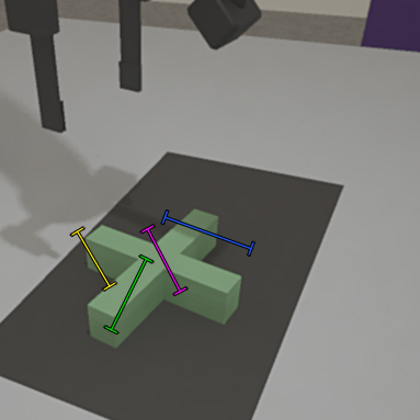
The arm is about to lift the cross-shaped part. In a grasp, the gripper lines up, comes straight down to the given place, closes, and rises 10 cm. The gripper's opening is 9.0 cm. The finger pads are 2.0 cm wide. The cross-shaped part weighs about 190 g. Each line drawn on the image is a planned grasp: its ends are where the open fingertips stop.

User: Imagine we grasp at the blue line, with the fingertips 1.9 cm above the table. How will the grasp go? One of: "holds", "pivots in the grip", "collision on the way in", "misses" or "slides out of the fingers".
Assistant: holds
